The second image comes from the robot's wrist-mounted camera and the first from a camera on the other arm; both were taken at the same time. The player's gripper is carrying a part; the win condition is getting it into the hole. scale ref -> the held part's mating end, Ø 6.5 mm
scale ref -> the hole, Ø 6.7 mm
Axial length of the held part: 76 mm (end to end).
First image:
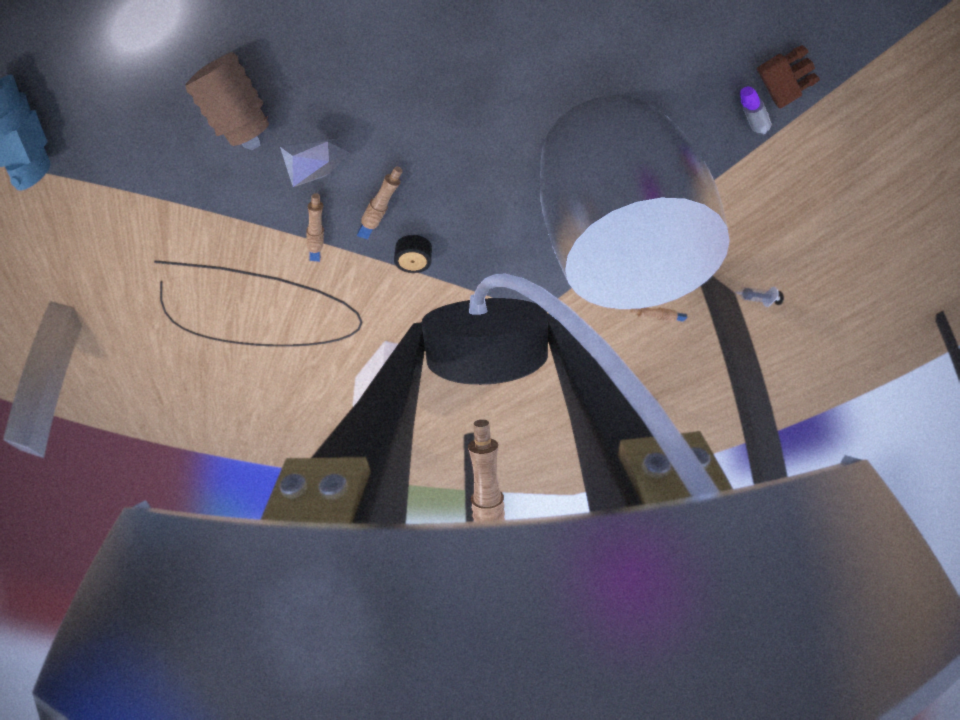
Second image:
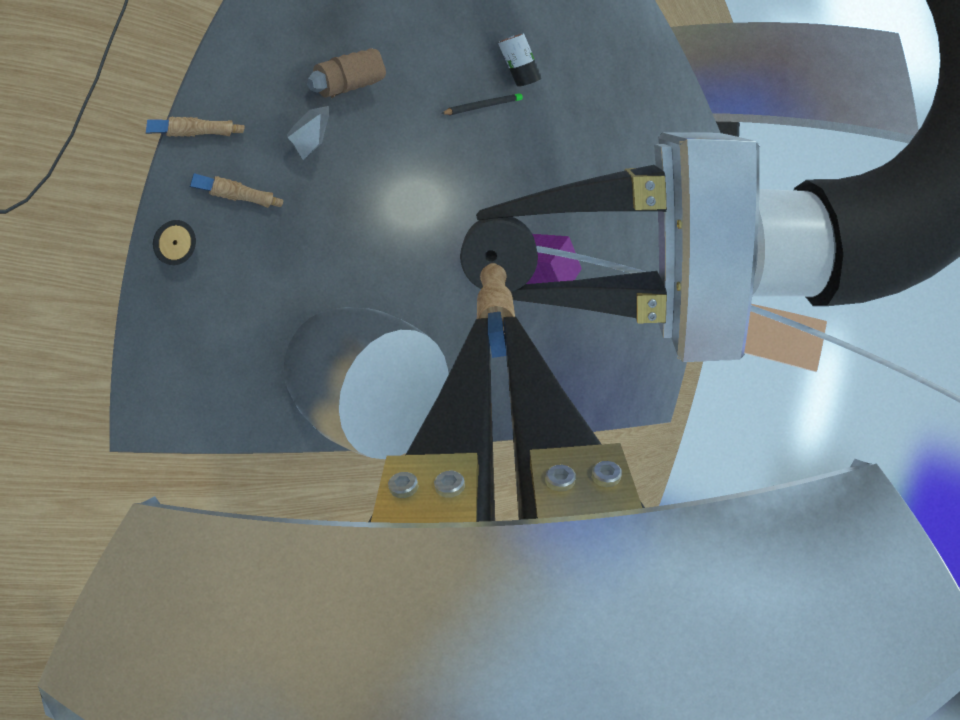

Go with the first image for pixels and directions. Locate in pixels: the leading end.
[481, 423]
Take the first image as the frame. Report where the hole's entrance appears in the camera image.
[481, 354]
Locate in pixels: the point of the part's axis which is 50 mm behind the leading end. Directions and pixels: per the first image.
[489, 518]
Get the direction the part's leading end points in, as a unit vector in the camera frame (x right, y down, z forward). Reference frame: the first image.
[-0.08, -0.93, -0.35]
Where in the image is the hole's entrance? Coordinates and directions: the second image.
[490, 256]
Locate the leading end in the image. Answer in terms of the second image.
[492, 269]
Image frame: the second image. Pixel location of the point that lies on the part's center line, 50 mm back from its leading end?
[495, 311]
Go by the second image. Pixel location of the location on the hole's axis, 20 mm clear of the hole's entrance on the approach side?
[489, 268]
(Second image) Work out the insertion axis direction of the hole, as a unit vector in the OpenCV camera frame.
[0.06, -0.53, 0.85]
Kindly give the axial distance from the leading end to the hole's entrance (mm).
28.2 mm
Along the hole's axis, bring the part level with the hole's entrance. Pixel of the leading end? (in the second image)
[494, 252]
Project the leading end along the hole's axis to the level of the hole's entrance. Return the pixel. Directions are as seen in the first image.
[476, 357]
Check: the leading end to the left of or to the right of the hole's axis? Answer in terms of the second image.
right
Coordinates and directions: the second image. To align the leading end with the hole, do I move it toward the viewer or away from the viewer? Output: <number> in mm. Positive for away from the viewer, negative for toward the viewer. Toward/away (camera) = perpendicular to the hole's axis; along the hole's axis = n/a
2.4
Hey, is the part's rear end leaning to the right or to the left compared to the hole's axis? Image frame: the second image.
right
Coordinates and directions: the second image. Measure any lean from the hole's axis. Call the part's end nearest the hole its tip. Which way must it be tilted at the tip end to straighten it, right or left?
right
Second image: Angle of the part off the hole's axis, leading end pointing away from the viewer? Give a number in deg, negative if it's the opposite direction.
0
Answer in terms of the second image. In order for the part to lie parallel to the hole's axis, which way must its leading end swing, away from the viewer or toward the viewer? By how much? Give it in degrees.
0 degrees
